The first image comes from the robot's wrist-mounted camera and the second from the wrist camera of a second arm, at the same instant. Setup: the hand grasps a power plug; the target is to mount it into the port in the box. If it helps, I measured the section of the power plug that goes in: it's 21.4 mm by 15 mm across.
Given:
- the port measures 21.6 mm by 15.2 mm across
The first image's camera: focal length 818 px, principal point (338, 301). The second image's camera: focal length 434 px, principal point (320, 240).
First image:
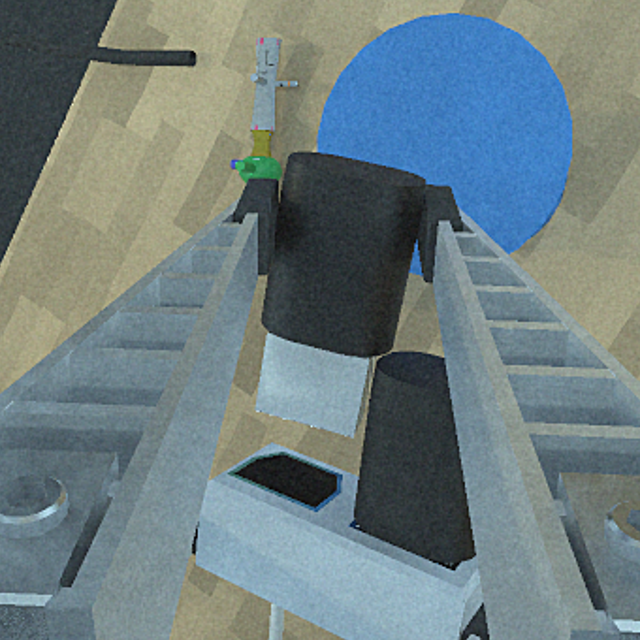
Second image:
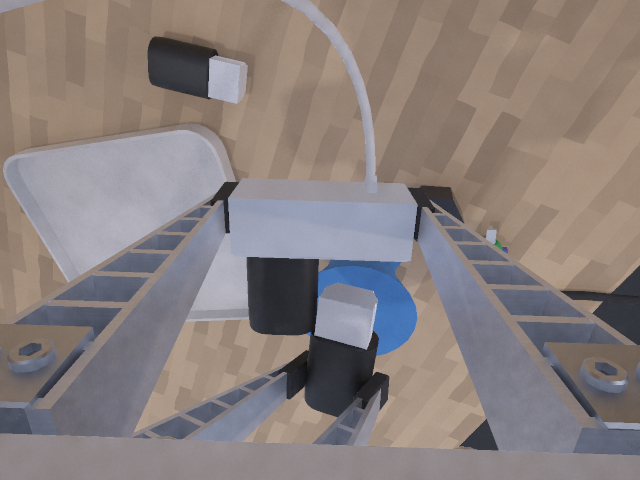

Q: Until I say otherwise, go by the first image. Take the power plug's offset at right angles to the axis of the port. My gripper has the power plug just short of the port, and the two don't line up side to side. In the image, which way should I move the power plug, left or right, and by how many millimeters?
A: Left, 3 mm

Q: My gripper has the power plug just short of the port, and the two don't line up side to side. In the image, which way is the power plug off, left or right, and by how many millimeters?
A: Right, 3 mm

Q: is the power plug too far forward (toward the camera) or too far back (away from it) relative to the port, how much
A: too far forward, 5 mm

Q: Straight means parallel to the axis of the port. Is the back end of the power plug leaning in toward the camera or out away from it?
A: toward

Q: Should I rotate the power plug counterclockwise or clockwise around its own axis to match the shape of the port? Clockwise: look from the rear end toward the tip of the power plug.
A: clockwise
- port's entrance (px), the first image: (292, 477)
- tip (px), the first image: (313, 409)
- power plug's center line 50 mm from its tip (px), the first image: (355, 182)
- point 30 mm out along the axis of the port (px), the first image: (306, 354)
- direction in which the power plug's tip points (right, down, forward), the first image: [-0.17, 0.93, 0.34]
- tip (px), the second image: (350, 294)
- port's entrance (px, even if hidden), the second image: (365, 246)
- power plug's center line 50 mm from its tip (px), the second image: (335, 395)
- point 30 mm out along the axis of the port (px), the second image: (360, 314)
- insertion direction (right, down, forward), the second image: [0.03, -0.92, -0.38]
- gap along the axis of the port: 19 mm
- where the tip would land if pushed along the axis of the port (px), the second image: (353, 248)
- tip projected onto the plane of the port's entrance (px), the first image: (303, 489)

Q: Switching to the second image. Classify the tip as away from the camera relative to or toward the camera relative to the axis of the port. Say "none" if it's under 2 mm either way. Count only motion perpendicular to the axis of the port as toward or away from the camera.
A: toward

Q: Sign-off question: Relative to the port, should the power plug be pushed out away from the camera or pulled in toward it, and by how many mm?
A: Out away from the camera, 3 mm
